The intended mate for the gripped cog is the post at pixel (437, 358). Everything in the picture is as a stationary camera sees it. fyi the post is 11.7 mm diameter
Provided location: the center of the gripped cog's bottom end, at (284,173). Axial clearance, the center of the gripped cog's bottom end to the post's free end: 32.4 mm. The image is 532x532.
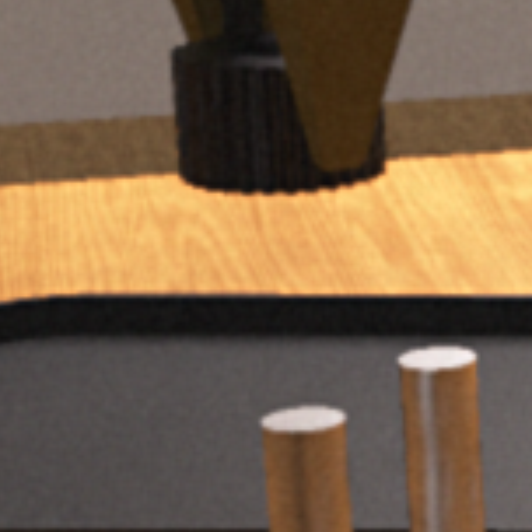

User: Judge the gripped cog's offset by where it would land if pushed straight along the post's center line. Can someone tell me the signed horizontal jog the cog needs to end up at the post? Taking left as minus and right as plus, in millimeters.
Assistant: +21 mm
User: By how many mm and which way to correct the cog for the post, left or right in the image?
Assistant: 21 mm right
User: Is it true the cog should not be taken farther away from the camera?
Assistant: No
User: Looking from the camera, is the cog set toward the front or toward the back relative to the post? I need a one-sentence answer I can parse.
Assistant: It is set toward the front.
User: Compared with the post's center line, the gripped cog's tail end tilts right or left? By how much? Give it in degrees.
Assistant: 0°
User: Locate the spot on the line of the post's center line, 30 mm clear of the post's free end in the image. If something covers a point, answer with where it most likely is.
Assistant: (425,171)
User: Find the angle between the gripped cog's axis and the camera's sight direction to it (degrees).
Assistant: 77°
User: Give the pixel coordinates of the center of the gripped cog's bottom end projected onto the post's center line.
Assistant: (424,156)
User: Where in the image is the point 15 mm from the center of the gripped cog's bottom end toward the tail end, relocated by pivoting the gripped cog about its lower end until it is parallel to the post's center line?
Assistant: (277,74)
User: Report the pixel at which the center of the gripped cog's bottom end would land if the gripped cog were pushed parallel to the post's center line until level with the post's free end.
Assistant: (299,381)
